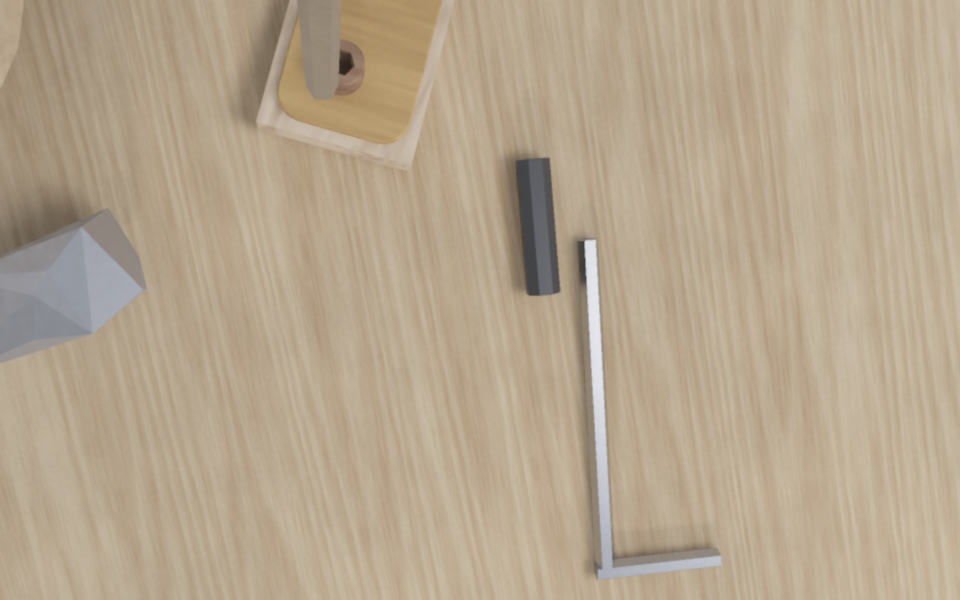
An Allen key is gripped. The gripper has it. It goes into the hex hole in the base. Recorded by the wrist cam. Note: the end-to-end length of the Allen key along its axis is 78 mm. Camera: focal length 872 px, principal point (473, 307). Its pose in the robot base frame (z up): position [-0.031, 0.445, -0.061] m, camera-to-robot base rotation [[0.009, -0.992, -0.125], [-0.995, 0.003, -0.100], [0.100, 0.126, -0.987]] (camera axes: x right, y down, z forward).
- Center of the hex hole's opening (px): (340, 62)
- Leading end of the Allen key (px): (322, 86)
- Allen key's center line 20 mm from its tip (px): (320, 45)
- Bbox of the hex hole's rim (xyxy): [327, 49, 354, 75]
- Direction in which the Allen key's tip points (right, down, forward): [-0.16, 0.00, 0.99]
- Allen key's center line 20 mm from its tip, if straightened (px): (317, 37)
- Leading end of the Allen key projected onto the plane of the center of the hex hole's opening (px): (327, 147)

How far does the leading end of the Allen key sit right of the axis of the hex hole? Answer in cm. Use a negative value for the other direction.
-0.32

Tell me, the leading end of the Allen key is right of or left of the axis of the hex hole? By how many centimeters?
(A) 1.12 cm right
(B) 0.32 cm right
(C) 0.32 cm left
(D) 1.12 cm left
C

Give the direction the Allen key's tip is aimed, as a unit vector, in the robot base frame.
[-0.12, 0.06, -0.99]

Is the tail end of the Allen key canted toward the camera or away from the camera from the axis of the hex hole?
Toward

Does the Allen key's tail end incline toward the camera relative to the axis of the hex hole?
Yes

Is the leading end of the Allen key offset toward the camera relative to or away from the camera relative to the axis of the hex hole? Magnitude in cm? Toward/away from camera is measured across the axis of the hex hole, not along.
1.61 cm toward

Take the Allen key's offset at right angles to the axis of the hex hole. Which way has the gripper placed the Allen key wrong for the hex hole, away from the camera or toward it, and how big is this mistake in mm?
Toward the camera, 16.1 mm.

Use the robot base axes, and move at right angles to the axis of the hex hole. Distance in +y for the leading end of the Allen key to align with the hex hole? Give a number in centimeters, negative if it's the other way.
-0.26

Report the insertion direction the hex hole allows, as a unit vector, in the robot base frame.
[-0.17, 0.05, -0.98]

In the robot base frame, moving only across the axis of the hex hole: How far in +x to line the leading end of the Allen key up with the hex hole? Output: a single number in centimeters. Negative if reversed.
1.59

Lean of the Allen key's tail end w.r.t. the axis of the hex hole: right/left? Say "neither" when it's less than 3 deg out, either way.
neither

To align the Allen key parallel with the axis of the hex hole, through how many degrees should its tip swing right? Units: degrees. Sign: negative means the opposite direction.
1

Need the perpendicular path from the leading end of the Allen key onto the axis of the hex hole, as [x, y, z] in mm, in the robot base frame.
[15.9, -2.6, -2.9]

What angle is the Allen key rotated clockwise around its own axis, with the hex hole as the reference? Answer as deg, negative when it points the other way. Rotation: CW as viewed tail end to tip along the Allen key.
-18
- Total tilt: 3 deg
